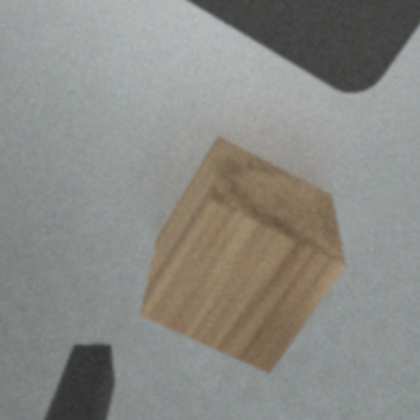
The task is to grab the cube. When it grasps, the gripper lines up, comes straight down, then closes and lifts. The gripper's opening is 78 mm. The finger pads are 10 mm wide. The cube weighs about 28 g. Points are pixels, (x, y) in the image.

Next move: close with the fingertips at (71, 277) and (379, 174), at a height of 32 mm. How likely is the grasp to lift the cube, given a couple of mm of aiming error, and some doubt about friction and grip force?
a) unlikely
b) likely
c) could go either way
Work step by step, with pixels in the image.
Way in: clear.
The fingers overlap it by 4 mm from their tips.
They meet a corner or a slope.
That's too steep for friction to hold.
Answer: a
